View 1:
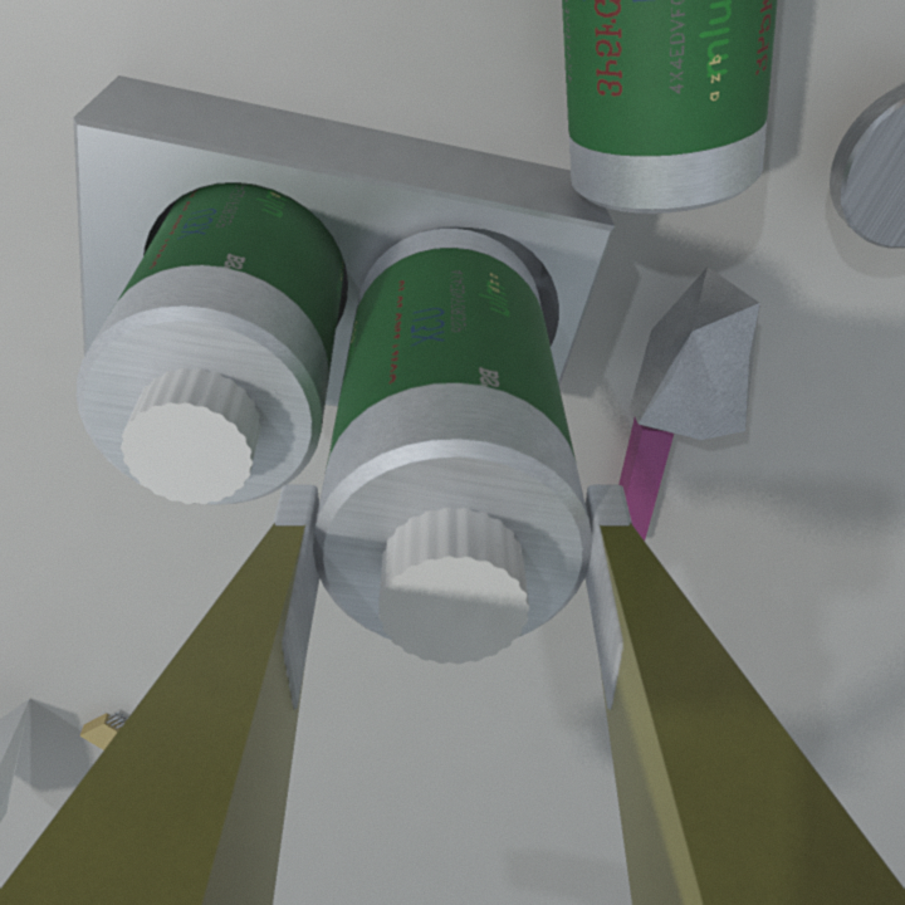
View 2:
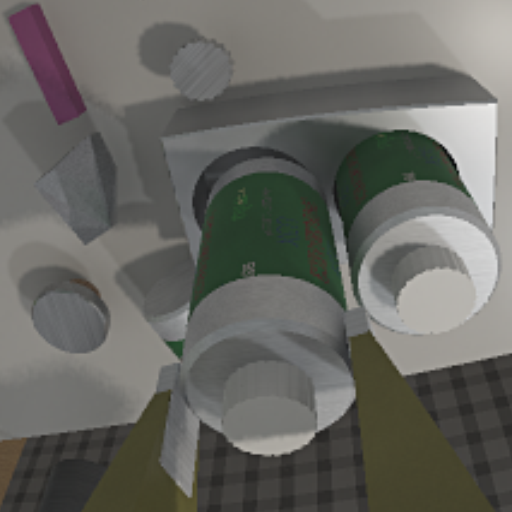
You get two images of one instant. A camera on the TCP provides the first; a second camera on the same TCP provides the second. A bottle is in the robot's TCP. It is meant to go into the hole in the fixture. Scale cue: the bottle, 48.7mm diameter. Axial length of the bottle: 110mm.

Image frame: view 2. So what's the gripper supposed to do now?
Swing the bottle's rear end 3 deg left, pivoting on its leading end. Move the bottle 4.6 mm left. Then guide it straight in.
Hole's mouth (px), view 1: x=463, y=319
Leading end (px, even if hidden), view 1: x=448, y=314
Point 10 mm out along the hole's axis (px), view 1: x=464, y=338
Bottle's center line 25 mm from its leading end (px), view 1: x=449, y=358
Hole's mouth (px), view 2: x=256, y=206
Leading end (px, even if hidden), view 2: x=267, y=210
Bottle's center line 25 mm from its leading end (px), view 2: x=267, y=243
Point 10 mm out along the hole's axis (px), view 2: x=254, y=218
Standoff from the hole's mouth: 1.3 mm
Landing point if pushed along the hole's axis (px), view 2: x=267, y=208
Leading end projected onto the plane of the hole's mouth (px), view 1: x=448, y=311
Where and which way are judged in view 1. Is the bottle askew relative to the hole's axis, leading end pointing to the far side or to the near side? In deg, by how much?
3 deg to the far side
